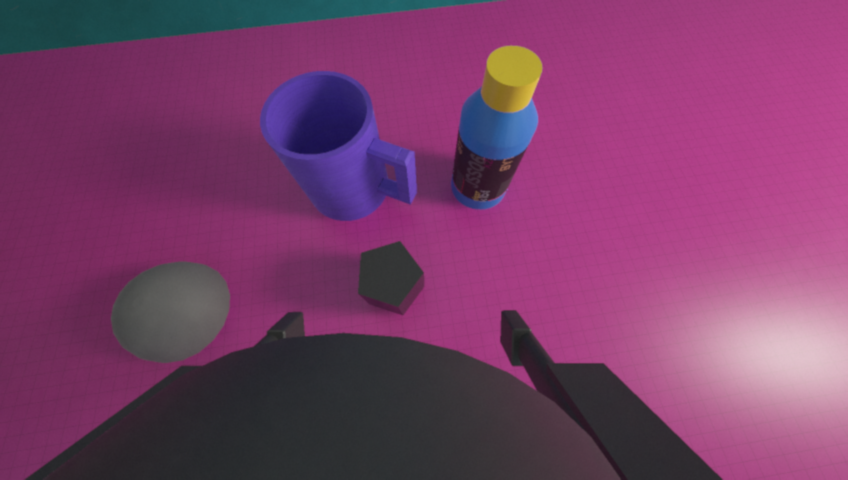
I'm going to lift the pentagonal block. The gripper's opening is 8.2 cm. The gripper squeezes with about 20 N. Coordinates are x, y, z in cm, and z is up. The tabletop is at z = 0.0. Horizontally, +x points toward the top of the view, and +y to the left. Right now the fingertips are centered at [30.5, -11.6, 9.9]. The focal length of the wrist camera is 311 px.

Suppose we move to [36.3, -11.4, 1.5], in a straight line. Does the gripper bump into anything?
No

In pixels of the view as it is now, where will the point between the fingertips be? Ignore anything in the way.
[410, 255]
